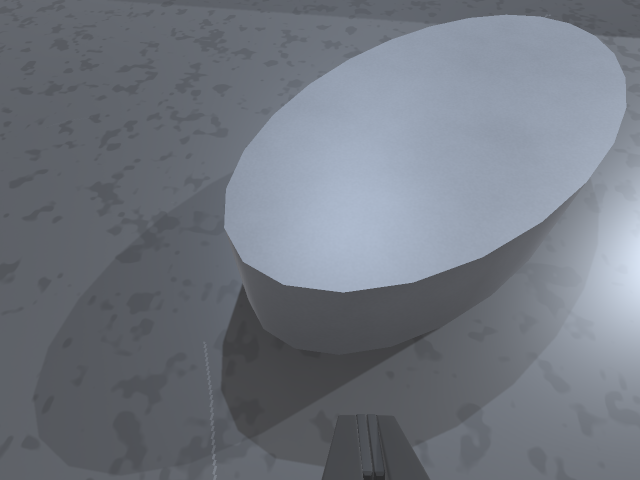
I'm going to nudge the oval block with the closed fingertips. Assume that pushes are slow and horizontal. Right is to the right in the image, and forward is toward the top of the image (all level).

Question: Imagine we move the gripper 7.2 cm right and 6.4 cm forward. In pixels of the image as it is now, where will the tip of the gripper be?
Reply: (584, 201)

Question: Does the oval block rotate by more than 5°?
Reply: No.
